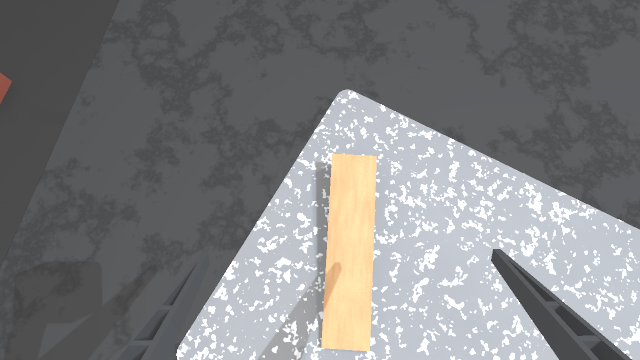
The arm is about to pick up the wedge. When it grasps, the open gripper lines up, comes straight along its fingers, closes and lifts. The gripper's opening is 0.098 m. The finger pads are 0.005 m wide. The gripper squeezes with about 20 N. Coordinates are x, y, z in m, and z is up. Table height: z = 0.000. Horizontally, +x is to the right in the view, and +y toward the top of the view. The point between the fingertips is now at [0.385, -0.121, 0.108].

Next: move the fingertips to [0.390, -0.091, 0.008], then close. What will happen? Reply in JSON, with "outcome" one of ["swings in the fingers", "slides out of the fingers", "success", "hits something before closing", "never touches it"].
{"outcome": "success"}

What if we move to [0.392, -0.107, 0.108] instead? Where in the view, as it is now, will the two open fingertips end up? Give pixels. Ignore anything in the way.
[231, 218] and [505, 214]

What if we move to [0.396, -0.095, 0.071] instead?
[261, 211] and [473, 208]

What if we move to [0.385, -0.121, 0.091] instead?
[221, 263] and [473, 260]

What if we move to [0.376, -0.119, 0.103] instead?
[187, 253] and [459, 250]

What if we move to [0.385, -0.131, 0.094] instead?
[217, 289] and [479, 286]

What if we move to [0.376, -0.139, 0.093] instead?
[189, 310] and [455, 307]

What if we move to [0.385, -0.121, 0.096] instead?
[217, 261] and [478, 258]

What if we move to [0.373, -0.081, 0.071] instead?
[212, 181] and [419, 178]
